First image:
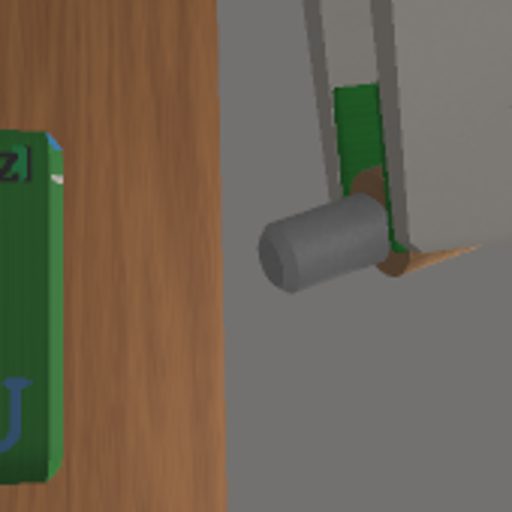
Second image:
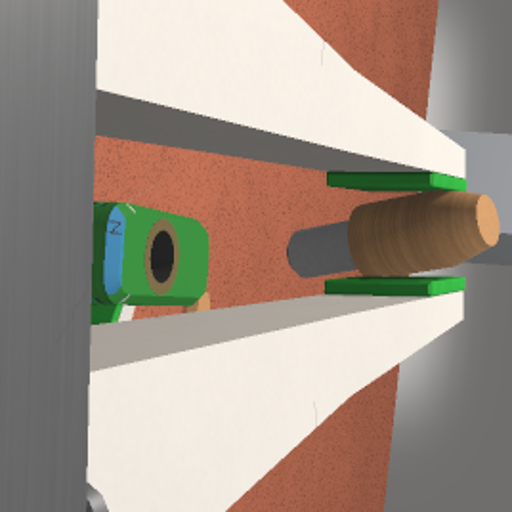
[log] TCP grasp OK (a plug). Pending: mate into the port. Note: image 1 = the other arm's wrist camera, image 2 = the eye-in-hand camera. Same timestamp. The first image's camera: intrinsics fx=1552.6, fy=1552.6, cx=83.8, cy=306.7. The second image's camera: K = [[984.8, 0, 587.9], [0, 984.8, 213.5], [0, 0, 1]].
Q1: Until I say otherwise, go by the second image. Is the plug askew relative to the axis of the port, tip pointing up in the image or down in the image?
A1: Down
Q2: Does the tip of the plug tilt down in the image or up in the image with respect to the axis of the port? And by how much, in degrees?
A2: Down, 10 degrees
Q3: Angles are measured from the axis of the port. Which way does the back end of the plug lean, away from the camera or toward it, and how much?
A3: Toward the camera, 18 degrees.
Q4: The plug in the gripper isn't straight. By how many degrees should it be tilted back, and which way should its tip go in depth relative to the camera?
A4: 18°, tip toward the camera
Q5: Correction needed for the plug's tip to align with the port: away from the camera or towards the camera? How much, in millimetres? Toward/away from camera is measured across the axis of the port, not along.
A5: Away, 2.4 mm
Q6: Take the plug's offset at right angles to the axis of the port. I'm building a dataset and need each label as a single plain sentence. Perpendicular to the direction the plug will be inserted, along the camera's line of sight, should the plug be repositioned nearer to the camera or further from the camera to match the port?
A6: It should be repositioned further from the camera.
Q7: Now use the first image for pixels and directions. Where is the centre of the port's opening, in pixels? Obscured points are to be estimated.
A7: (56, 283)
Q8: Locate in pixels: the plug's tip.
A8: (270, 262)
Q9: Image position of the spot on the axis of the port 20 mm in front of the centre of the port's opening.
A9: (236, 283)
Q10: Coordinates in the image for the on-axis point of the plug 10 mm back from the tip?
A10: (348, 234)
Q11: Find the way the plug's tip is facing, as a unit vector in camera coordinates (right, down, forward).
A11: [-0.91, 0.31, -0.27]
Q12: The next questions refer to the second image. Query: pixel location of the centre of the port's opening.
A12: (162, 256)
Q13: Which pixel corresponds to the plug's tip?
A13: (297, 255)
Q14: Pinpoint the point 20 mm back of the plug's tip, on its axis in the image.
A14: (401, 236)
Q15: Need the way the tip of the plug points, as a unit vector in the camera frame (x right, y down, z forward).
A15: [-0.93, 0.17, 0.31]
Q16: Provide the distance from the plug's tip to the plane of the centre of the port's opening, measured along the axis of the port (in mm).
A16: 24.0 mm
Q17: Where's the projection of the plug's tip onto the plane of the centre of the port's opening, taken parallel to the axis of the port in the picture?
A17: (156, 252)
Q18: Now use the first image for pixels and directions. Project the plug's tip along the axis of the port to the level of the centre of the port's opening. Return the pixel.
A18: (55, 261)
